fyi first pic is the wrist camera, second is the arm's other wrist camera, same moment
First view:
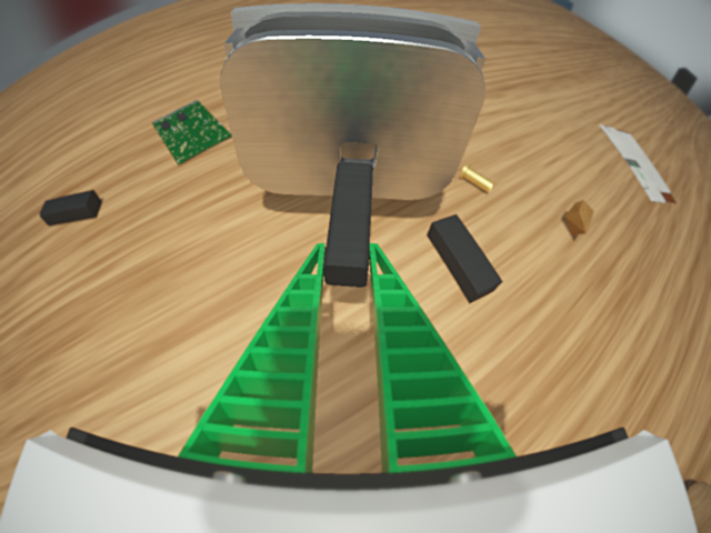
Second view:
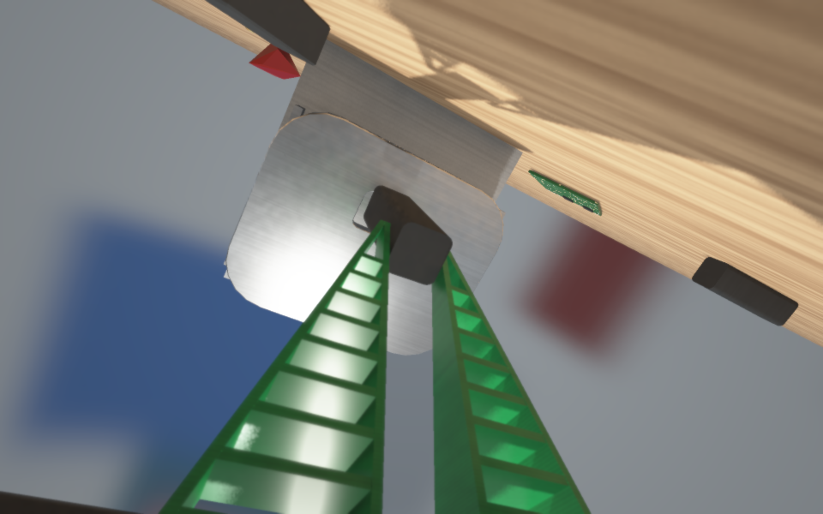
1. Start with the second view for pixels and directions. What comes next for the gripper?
Tilt the grasped insert's tail end 3.1° left, pivoting on its tip. Roll it 2.7° clockwise, as seen from its tail end. Shift the grasped insert 3.1 mm left and 3.6 mm down in the image. Then slide it straight in.
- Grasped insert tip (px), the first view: [354, 175]
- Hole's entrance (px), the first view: [358, 156]
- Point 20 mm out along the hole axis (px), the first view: [358, 193]
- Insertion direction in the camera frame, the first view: [0.02, -0.87, 0.50]
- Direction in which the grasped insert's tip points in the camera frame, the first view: [0.08, -0.86, 0.50]
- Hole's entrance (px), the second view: [377, 215]
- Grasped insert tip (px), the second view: [387, 209]
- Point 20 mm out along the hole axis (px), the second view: [383, 230]
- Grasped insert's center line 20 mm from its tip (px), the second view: [398, 225]
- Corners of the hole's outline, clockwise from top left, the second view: [367, 189], [403, 206], [386, 240], [350, 224]
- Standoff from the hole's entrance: 6.3 mm
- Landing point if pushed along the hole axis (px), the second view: [385, 205]
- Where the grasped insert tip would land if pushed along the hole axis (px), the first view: [354, 164]
